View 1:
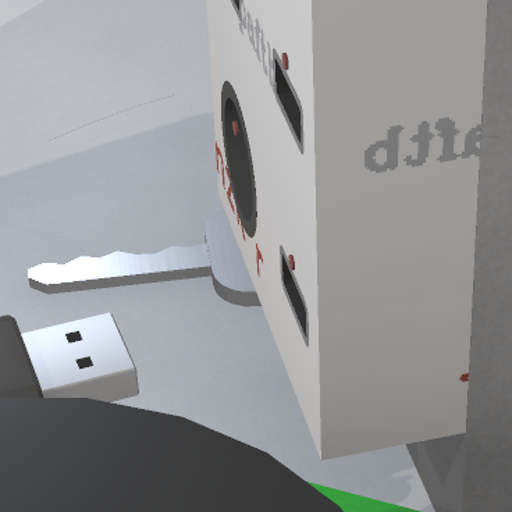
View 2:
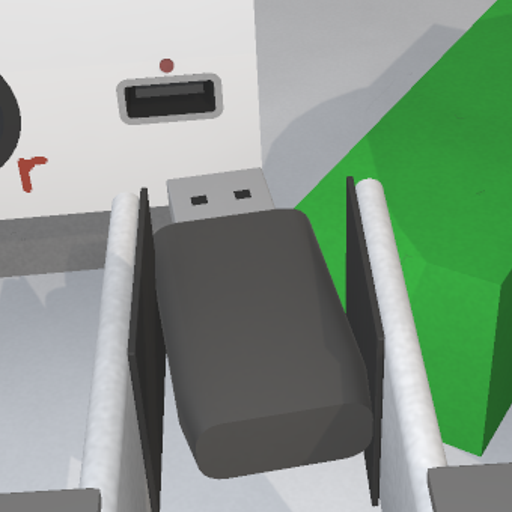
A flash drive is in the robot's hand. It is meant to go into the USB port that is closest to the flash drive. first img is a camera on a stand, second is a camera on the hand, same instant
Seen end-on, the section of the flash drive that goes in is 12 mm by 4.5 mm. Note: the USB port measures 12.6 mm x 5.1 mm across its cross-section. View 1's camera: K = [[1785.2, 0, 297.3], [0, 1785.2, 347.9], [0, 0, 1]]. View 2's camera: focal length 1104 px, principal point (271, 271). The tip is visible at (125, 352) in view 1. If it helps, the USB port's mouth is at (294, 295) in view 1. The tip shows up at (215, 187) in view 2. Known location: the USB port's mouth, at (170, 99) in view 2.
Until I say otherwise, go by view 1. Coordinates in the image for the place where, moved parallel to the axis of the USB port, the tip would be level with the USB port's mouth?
(304, 320)

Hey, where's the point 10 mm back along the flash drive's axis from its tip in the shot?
(47, 371)

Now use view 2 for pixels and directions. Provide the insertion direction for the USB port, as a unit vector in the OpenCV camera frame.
[-0.10, -0.61, 0.79]

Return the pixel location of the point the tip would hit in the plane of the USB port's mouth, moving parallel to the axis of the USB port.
(205, 98)

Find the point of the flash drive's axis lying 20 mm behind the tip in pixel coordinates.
(241, 284)

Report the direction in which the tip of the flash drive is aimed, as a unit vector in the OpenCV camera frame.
[-0.19, -0.60, 0.78]

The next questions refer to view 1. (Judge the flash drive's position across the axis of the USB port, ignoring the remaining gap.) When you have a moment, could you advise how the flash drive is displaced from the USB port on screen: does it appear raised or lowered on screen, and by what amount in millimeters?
Lowered, 3.4 mm

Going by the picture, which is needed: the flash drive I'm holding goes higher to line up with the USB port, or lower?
higher

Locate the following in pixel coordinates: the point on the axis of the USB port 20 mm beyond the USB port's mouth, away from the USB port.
(142, 322)

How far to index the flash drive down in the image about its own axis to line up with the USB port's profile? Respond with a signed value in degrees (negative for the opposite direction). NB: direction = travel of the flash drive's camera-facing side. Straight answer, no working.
0

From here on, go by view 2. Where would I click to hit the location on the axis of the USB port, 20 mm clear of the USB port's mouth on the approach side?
(174, 175)

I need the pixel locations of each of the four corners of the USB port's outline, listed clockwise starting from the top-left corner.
(123, 86), (213, 79), (216, 111), (127, 118)

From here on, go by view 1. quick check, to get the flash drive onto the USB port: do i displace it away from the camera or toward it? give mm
away from the camera, 3.7 mm

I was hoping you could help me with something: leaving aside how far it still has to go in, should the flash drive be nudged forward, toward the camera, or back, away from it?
back

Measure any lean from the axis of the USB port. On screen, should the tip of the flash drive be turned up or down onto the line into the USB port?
down

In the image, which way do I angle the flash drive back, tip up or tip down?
Tip down

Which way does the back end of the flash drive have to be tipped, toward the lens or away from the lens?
Away from the lens

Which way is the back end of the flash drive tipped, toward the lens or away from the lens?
Toward the lens

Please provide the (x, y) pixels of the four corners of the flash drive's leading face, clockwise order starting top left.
(111, 310), (136, 368), (139, 395), (114, 337)
